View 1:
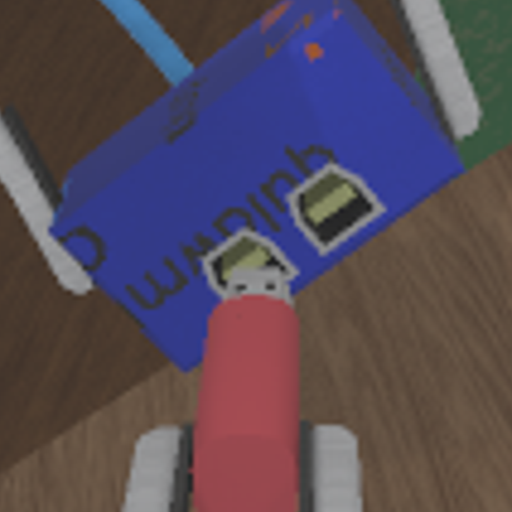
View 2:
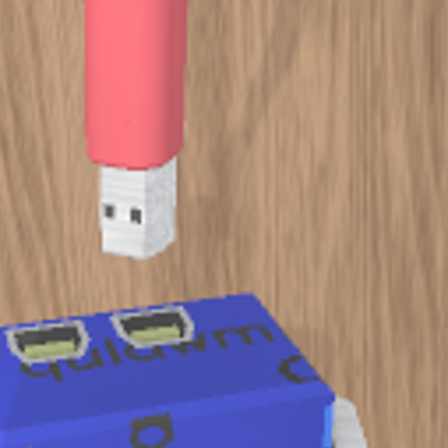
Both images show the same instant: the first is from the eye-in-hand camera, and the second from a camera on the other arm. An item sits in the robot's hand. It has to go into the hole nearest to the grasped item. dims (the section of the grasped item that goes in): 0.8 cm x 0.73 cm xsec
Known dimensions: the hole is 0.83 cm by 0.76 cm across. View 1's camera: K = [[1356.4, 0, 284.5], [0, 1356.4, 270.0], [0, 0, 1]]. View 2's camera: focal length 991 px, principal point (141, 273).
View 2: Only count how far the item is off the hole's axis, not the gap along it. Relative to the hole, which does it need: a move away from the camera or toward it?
away

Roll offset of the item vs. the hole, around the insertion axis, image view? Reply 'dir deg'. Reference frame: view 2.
cw 37.0

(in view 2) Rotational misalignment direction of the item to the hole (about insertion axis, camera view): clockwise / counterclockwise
clockwise

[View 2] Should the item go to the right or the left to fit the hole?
It should go to the right.

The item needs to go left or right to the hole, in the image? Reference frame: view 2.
Right

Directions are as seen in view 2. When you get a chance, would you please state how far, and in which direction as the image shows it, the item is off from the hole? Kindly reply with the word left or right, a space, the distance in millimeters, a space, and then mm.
left 2 mm

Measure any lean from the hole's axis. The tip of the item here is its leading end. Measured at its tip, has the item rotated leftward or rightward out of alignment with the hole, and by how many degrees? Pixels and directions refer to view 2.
Leftward, 2.1°
